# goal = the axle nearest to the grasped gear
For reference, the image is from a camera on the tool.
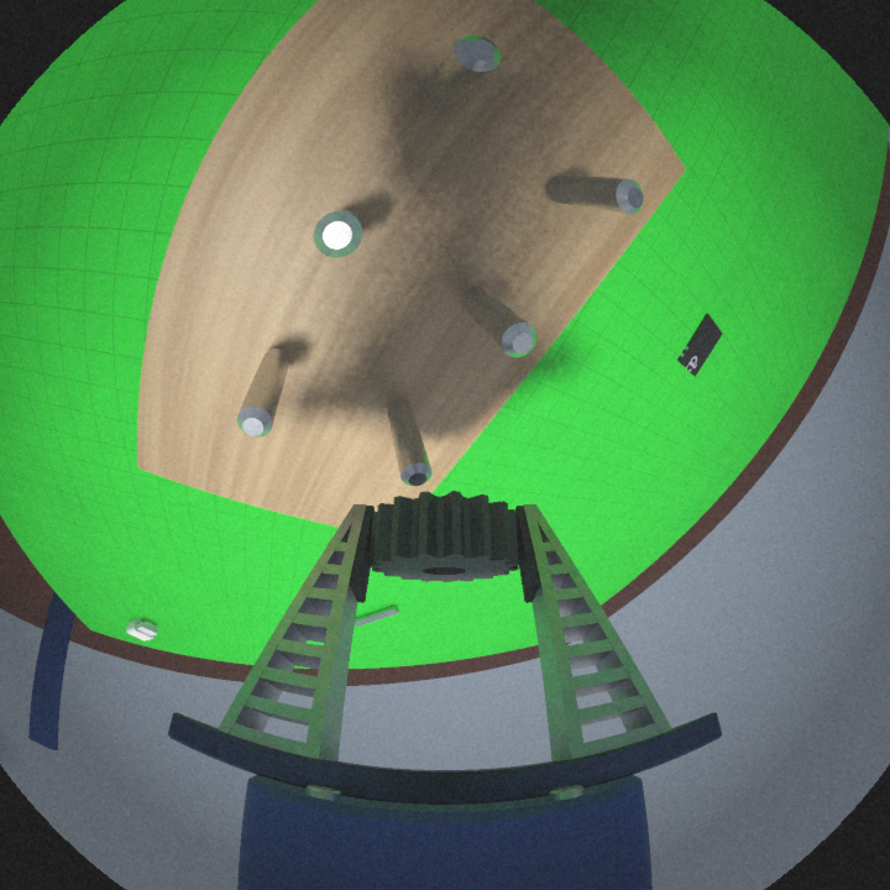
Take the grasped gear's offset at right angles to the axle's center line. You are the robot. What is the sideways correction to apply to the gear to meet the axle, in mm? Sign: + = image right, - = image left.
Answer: -3.9 mm
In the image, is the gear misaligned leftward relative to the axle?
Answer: No
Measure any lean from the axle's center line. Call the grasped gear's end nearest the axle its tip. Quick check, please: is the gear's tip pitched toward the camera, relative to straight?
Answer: Yes
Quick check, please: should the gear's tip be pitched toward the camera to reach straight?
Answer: No
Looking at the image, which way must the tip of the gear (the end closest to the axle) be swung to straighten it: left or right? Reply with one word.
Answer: left
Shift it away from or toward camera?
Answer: Toward
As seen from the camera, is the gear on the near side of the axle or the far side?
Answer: far
